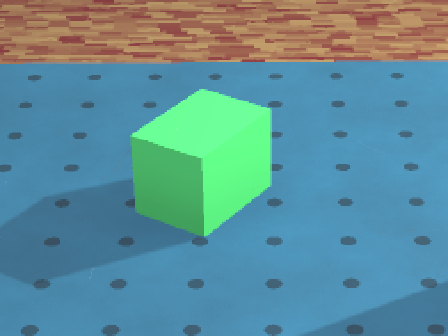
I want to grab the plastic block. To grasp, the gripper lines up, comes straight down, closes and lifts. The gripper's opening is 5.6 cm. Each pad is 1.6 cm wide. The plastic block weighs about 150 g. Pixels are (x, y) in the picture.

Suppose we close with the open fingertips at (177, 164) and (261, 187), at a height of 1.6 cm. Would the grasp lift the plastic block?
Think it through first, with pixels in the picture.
Way in: a finger hits the plastic block at (164, 118).
Answer: No.
